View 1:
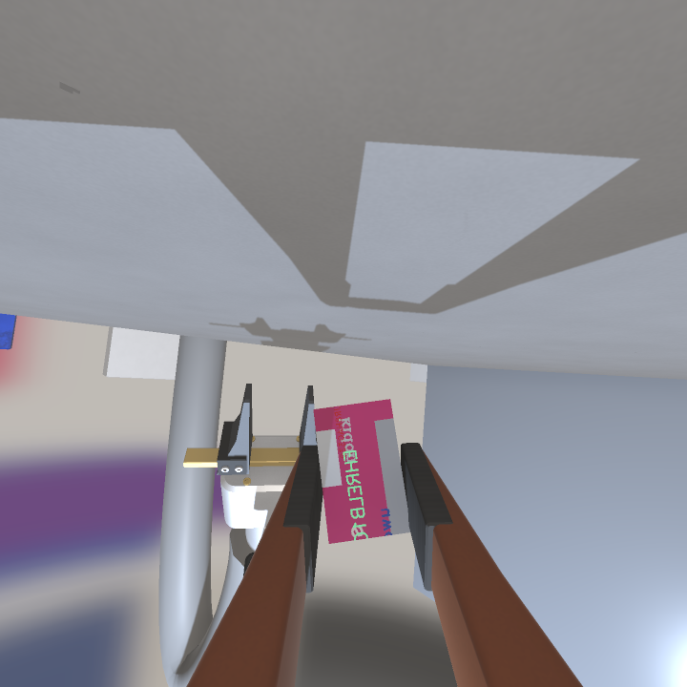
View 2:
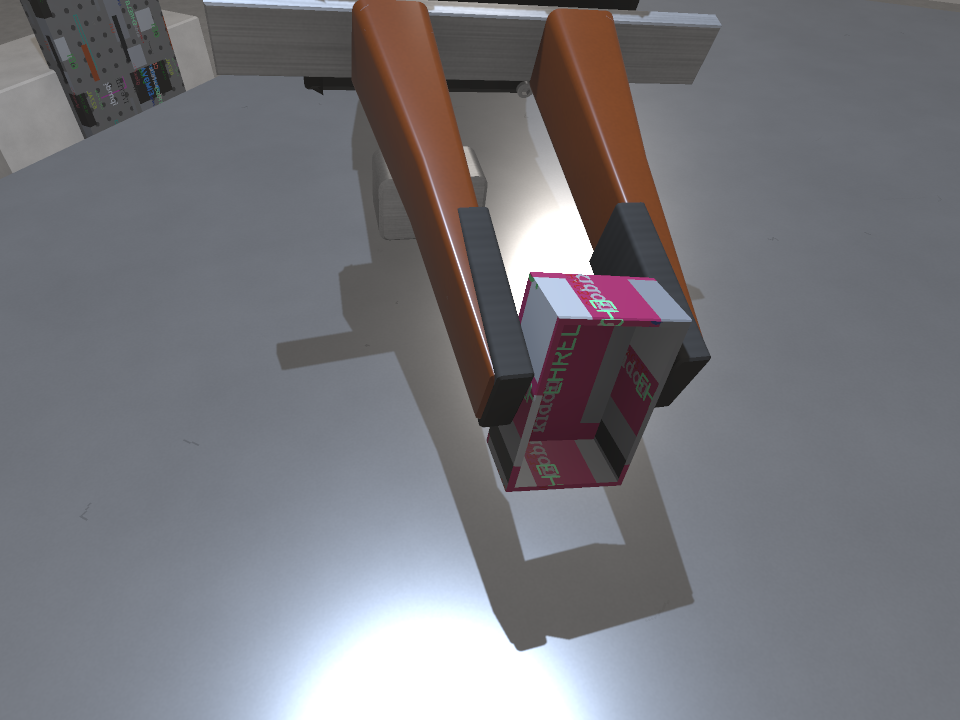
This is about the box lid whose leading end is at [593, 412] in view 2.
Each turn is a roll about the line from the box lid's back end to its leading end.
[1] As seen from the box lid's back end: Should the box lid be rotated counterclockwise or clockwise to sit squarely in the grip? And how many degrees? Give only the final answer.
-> 6° clockwise
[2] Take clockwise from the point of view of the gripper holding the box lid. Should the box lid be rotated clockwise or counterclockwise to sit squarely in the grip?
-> Clockwise
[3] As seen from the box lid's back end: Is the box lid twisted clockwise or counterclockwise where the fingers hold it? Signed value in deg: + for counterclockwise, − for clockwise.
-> 6
